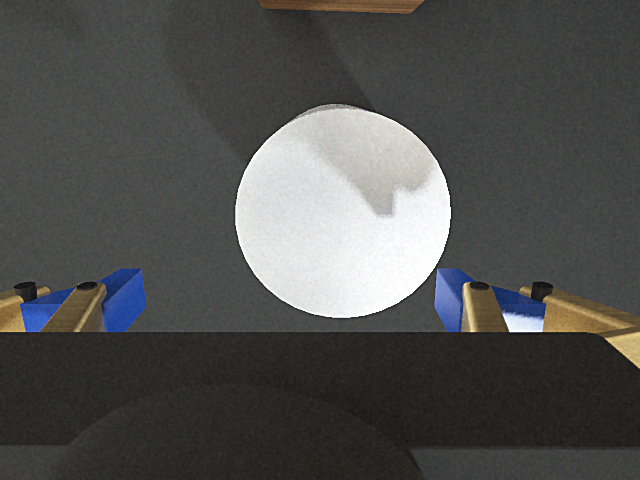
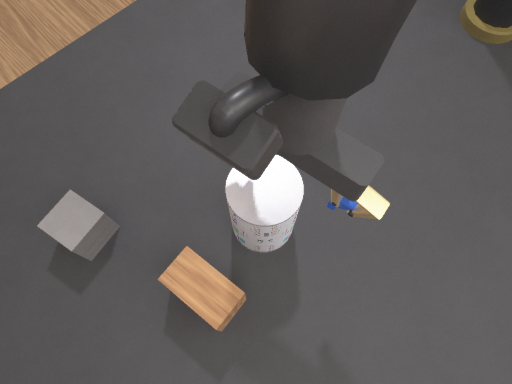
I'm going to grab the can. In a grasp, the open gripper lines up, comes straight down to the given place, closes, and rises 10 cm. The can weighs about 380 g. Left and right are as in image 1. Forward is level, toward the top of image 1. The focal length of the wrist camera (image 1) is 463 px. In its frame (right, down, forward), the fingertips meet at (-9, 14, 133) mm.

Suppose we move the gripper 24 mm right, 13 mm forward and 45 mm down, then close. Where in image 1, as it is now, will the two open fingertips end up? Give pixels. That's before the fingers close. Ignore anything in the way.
(248, 207) and (474, 207)

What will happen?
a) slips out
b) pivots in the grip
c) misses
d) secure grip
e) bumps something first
e
